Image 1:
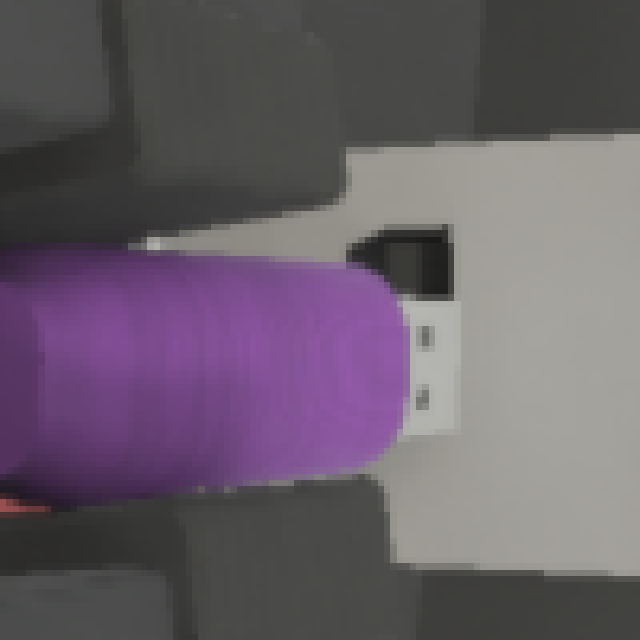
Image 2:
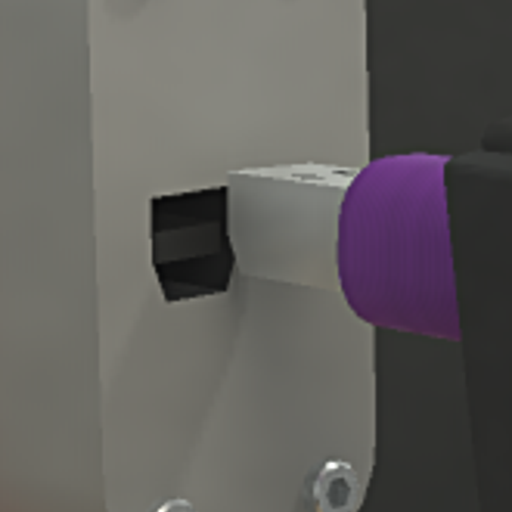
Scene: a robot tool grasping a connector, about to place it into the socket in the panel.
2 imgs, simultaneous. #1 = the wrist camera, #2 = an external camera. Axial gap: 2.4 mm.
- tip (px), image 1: [407, 363]
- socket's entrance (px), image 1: [399, 291]
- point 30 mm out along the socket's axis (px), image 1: [157, 279]
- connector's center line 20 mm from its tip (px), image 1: [256, 368]
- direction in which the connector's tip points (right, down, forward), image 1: [0.58, -0.08, 0.81]
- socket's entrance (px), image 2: [195, 244]
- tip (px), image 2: [266, 218]
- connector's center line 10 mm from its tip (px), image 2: [373, 234]
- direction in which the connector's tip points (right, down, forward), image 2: [-0.54, -0.04, 0.84]
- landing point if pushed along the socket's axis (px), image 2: [242, 214]
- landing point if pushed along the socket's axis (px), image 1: [422, 363]
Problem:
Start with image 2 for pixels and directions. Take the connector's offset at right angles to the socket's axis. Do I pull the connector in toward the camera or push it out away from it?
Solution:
Pull it in toward the camera, 4.1 mm.
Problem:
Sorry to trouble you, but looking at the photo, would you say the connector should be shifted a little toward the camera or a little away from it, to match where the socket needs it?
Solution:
toward
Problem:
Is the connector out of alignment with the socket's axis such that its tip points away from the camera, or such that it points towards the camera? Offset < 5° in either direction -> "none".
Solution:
none
